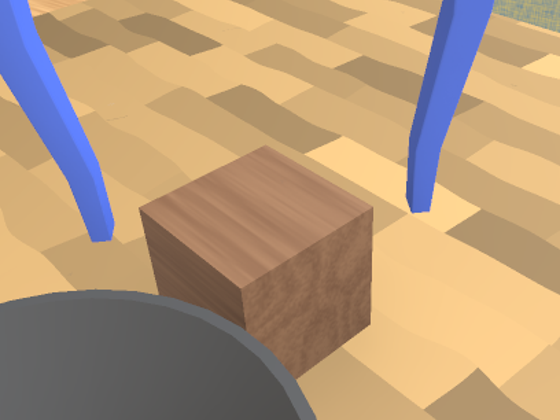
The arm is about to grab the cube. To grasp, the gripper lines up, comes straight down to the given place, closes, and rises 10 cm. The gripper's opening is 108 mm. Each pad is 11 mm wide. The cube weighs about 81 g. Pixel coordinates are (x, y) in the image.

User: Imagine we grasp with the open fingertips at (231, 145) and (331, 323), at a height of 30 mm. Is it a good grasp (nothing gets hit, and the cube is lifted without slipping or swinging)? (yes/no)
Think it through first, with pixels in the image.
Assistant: Way in: clear.
The fingers overlap it by 21 mm from their tips.
Width at the pads: 57 mm
Once gripped, the pads press on it about 10° from head-on.
Weight: about 81 g
Center of mass: (261, 269), 12 mm horizontally from the middle of where it's gripped
The pads can hold that.
Answer: yes
